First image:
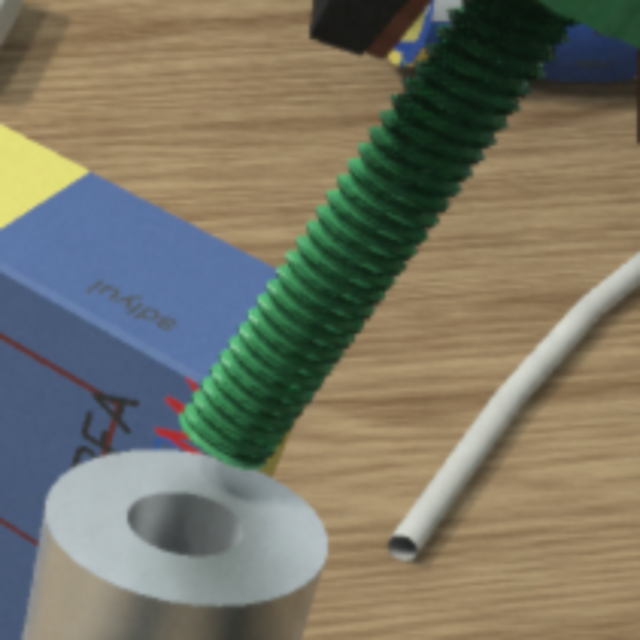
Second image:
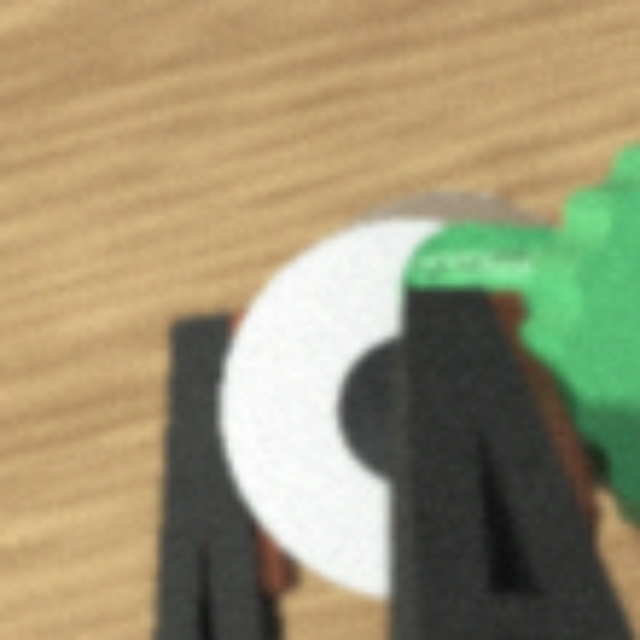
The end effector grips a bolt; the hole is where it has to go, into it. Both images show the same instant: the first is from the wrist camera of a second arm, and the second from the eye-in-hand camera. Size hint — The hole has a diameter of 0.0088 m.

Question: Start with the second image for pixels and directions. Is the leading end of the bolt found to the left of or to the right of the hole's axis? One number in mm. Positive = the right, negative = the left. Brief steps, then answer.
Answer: Tip at (465, 292), hole at (414, 411)
Gap along the axis ≈ 3.3 mm
Pushed straight in, it lands at (469, 287)
Its miss has a component of 53.0 px to the right
Scale that way ≈ 18.25 px/mm
Offset = 53.0 / 18.25 = 2.9 mm
Answer: 2.9

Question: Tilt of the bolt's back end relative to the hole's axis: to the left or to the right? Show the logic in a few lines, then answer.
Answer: Tip at (465, 292)
20 mm back along its center line: (590, 312)
If it were straight, that would be at (440, 325)
The difference has a component of 148.1 px to the right
At about 20.81 px/mm, that's 148.1 / 20.81 = 7.1 mm
Its back end leans asin(7.1 / 20) = 21° that way, so its tip points to the left
Answer: Right

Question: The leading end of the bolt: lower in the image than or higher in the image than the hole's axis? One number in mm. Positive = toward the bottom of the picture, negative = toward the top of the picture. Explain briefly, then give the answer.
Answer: Tip at (465, 292), hole at (414, 411)
Gap along the axis ≈ 3.3 mm
Pushed straight in, it lands at (469, 287)
Its miss has a component of 124.6 px toward the top of the picture
Scale that way ≈ 17.83 px/mm
Offset = 124.6 / 17.83 = 7.0 mm
Answer: -7.0

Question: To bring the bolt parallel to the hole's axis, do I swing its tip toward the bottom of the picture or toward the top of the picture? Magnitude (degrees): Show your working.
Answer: Tip at (465, 292)
20 mm back along its center line: (590, 312)
If it were straight, that would be at (440, 325)
The difference has a component of 15.0 px toward the top of the picture
At about 20.23 px/mm, that's 15.0 / 20.23 = 0.7 mm
Its back end leans asin(0.7 / 20) = 2° that way, so its tip points toward the bottom of the picture
Answer: 2° up
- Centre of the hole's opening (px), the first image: (184, 523)
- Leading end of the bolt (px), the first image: (221, 441)
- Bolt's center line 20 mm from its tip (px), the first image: (373, 220)
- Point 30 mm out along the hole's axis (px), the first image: (271, 149)
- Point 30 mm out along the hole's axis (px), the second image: (367, 482)
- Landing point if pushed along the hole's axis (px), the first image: (212, 477)

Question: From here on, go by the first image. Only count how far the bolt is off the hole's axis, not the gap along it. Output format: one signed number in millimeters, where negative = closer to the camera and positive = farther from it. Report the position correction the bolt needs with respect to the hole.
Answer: -7.5

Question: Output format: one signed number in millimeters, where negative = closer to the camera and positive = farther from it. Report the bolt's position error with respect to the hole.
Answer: 7.5
